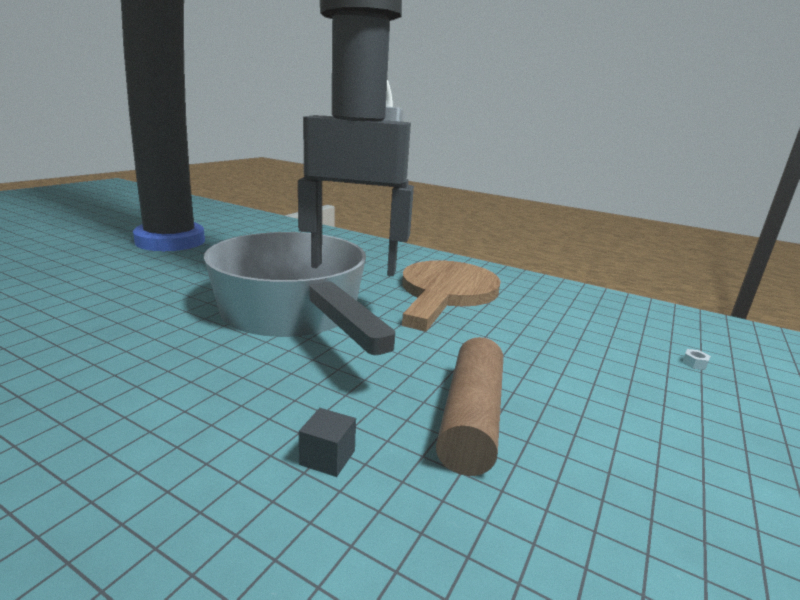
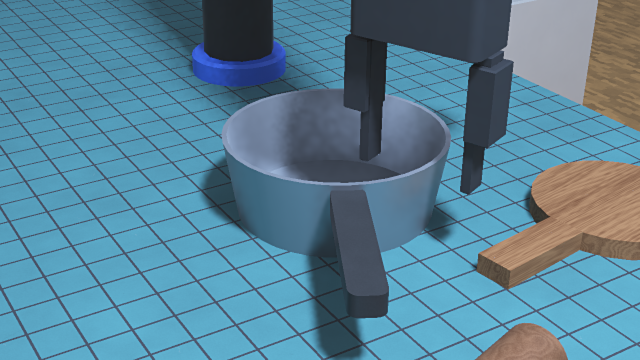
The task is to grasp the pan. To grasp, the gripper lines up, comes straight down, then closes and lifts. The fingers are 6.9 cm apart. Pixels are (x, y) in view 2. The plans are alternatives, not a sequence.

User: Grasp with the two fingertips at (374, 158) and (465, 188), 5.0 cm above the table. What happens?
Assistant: It swings in the fingers, since they grip too far from its center of mass.

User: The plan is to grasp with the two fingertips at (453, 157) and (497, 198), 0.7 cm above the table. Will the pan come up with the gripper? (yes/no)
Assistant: no
